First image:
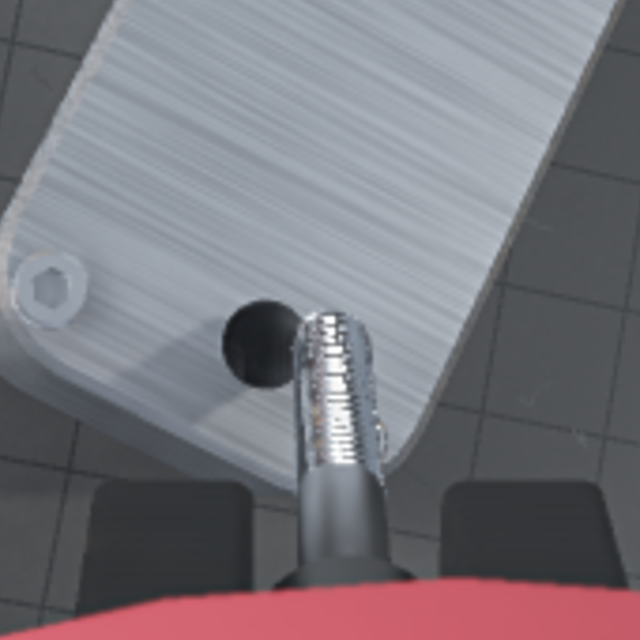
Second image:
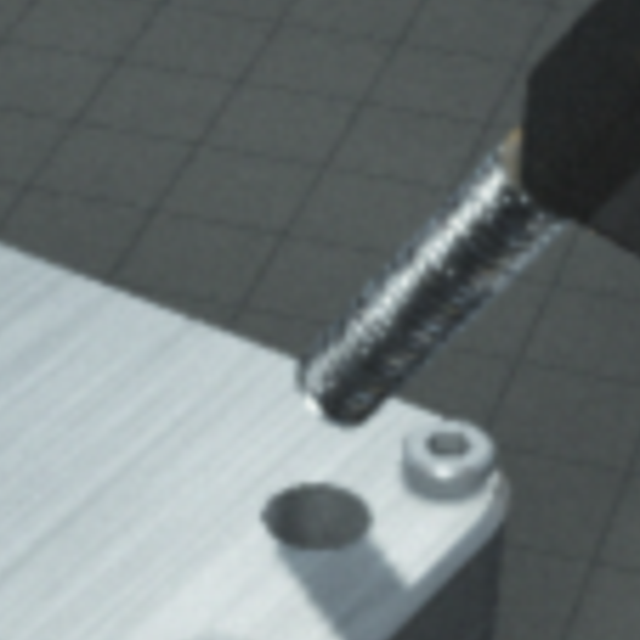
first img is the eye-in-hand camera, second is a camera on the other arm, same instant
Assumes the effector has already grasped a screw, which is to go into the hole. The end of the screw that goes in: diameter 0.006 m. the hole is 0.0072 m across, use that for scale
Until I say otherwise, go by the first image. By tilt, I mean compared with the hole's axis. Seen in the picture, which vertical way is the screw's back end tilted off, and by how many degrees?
Down, 31°

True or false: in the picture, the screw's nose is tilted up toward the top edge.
True

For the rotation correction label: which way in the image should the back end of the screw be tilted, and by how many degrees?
Right, 10°

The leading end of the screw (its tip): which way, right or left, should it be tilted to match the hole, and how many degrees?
Left, 10°
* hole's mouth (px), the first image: (266, 344)
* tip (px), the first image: (331, 342)
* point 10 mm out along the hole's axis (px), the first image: (293, 335)
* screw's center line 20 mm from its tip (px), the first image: (339, 478)
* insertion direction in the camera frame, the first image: [-0.20, 0.08, 0.98]
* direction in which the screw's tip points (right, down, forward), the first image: [0.00, -0.44, 0.90]
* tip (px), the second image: (332, 391)
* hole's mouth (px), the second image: (317, 516)
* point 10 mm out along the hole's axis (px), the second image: (323, 388)
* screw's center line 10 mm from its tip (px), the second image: (420, 301)
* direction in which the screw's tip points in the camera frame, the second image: [-0.48, 0.42, 0.77]
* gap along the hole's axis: 7.3 mm
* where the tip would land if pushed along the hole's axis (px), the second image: (328, 483)
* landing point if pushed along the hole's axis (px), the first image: (310, 348)

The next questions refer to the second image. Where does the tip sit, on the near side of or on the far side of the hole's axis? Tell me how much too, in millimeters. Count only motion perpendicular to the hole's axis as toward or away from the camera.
3.5 mm to the far side

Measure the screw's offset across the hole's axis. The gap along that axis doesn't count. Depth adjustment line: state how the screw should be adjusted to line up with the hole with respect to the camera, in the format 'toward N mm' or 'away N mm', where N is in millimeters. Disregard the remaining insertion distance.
toward 3.5 mm
